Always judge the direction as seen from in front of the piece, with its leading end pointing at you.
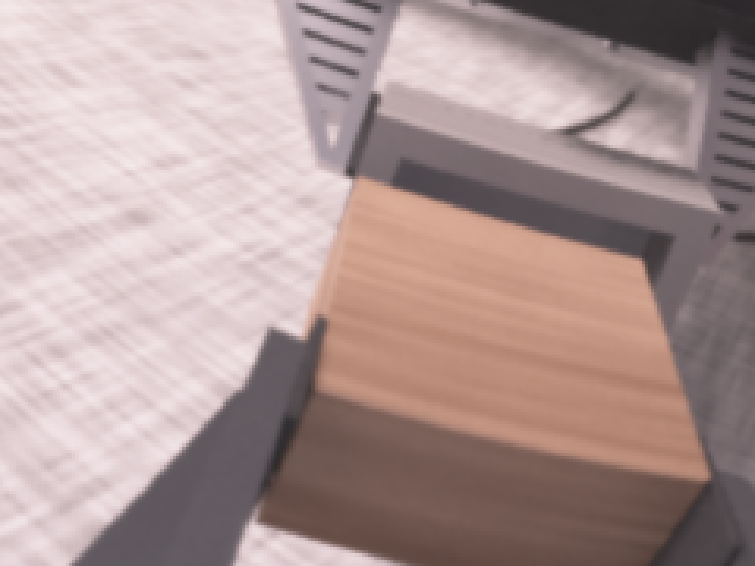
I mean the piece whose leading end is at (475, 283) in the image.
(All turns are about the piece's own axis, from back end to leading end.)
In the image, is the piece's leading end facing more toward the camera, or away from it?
away

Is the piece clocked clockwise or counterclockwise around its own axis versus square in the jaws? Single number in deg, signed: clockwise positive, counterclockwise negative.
+2
